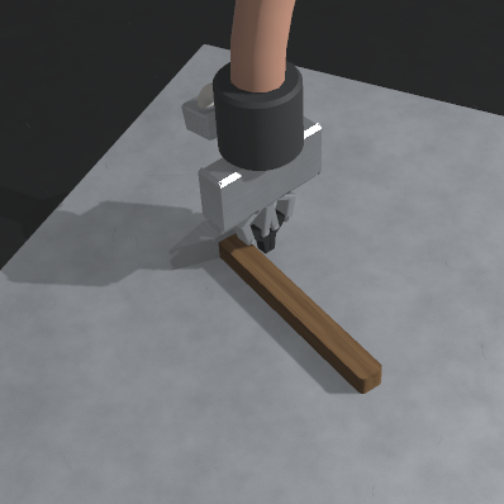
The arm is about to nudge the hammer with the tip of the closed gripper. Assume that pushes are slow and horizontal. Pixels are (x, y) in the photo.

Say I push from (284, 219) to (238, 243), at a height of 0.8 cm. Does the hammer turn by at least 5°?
No.
